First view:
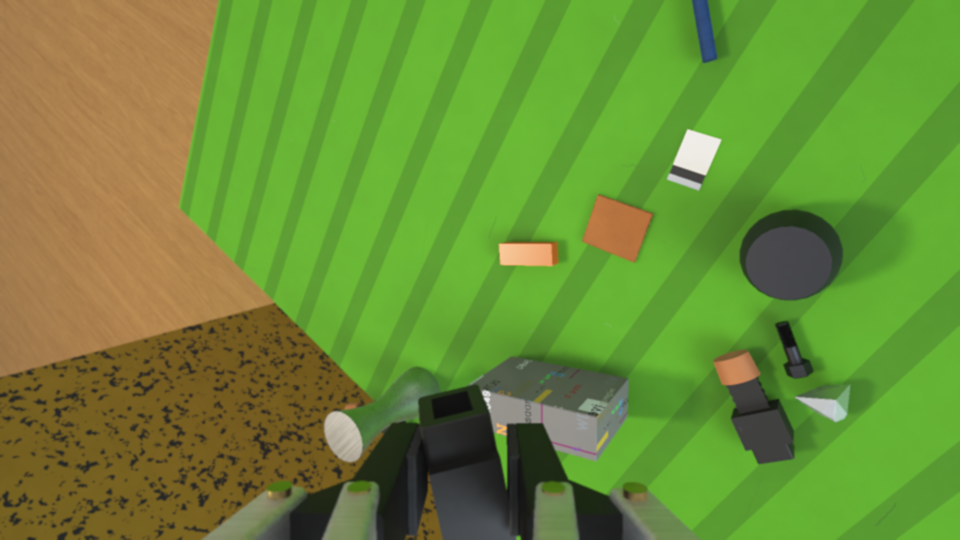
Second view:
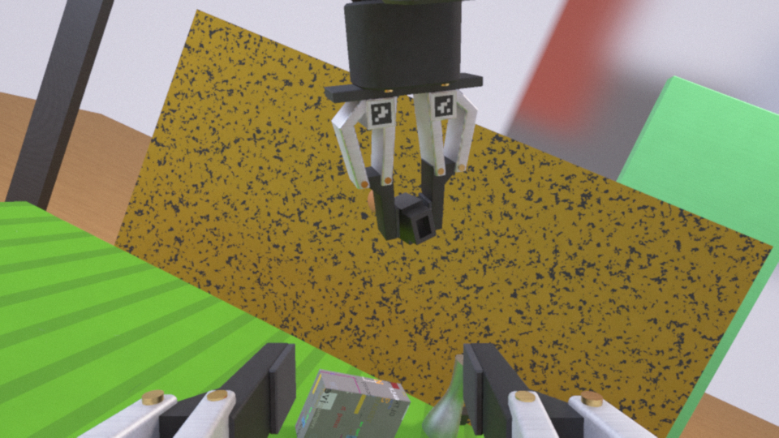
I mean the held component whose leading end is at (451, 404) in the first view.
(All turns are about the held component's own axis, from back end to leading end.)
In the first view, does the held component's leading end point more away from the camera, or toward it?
toward
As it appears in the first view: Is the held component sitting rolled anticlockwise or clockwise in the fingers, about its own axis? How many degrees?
9.4° anticlockwise
